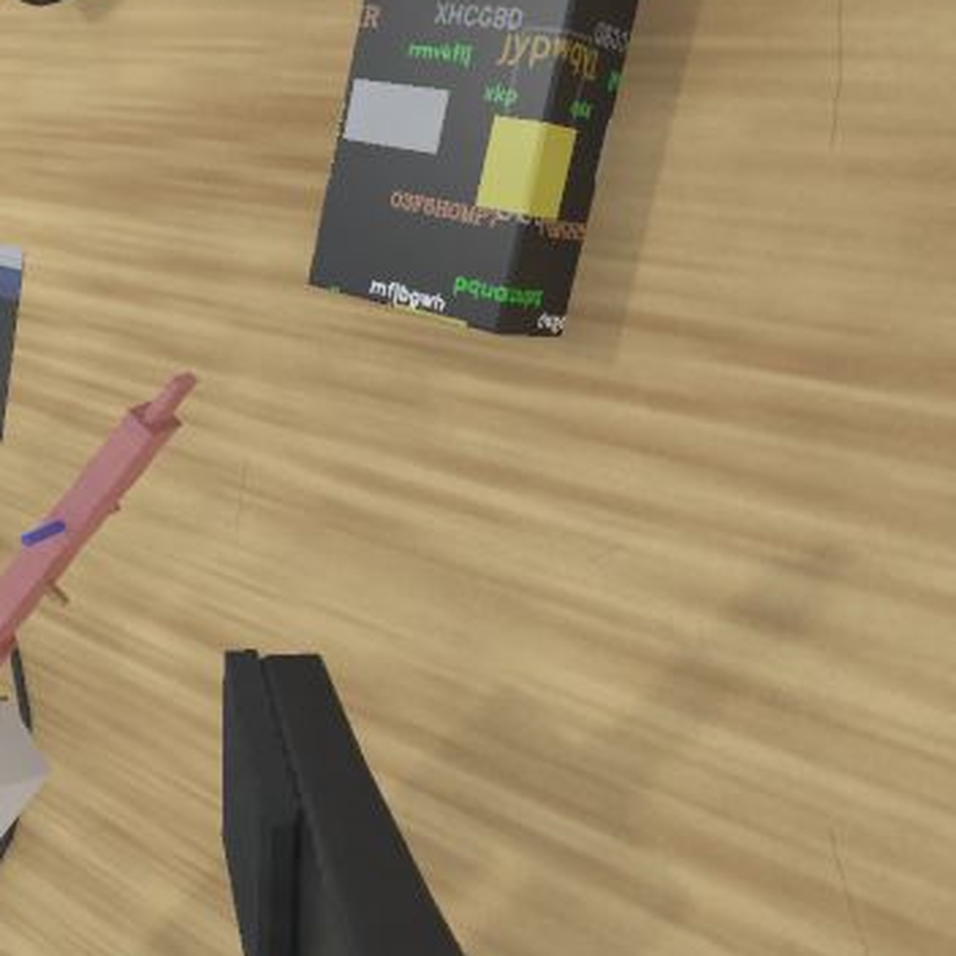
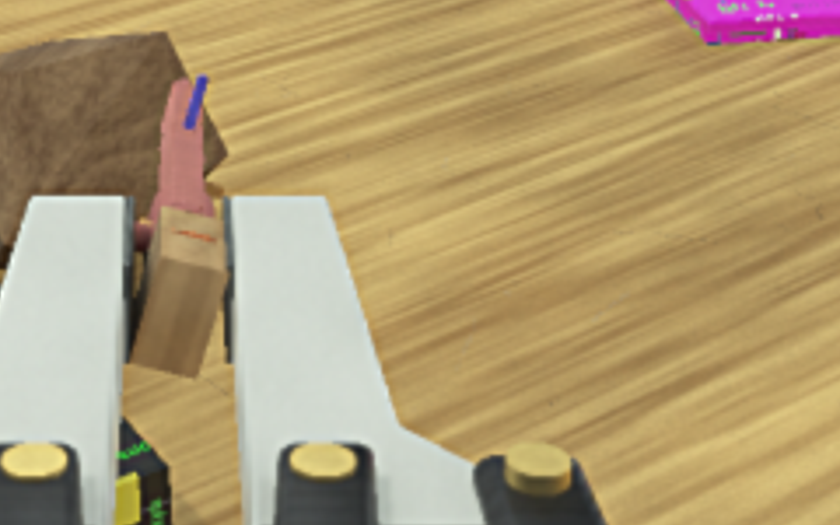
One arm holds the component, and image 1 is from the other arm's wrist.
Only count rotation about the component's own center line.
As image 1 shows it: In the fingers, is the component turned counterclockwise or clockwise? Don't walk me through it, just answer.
Counterclockwise
